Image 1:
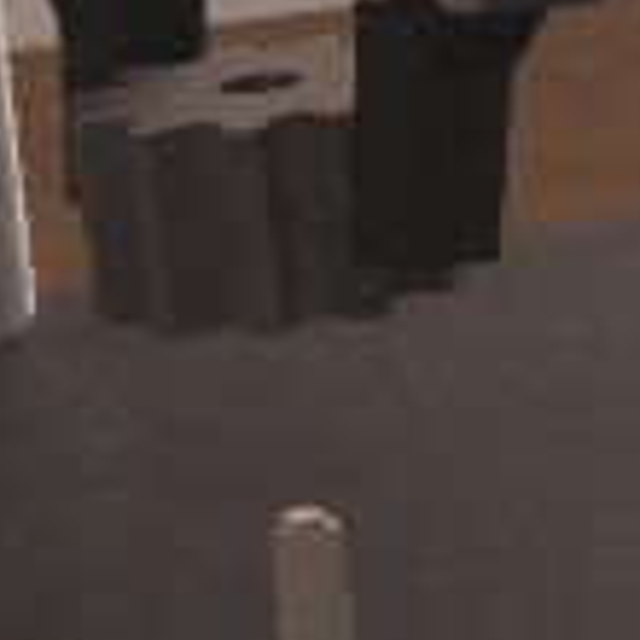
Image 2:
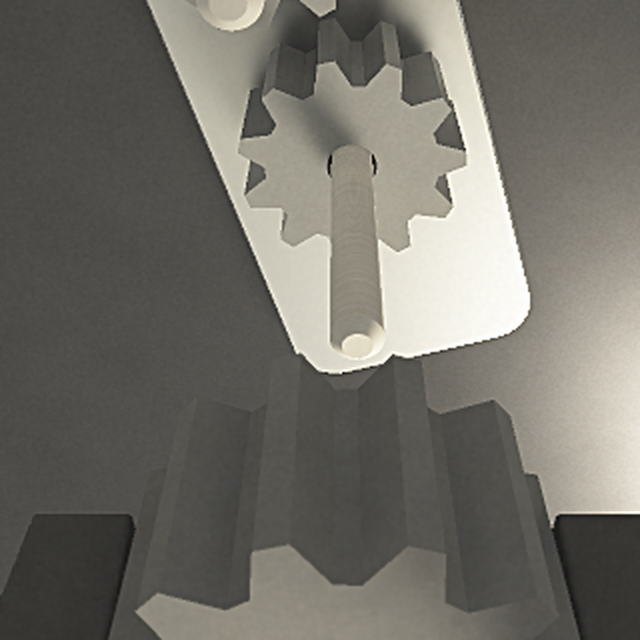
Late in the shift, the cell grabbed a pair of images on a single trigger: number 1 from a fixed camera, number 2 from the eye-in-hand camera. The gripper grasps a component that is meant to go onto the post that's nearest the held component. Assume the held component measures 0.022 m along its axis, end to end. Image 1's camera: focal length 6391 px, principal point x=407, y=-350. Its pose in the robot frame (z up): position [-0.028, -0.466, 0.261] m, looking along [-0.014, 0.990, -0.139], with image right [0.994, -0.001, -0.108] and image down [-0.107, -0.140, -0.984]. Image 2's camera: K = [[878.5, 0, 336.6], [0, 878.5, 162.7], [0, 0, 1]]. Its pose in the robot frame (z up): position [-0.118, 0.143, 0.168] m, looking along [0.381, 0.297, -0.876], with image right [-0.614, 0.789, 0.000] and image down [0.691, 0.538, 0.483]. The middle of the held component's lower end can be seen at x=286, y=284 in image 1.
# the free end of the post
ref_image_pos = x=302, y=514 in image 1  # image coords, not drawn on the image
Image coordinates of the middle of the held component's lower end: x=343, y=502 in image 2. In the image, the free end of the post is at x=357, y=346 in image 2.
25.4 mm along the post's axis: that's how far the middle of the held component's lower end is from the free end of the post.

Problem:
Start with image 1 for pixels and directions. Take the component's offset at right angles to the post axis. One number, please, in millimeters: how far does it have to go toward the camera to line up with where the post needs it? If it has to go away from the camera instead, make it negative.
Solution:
-2 mm
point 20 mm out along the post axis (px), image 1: x=282, y=331
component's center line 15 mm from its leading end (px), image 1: x=267, y=146
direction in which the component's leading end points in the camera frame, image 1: [0.13, 0.98, 0.16]
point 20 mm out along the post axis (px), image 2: x=361, y=464
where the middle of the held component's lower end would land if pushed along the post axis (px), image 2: x=342, y=345
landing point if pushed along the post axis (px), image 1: x=312, y=517
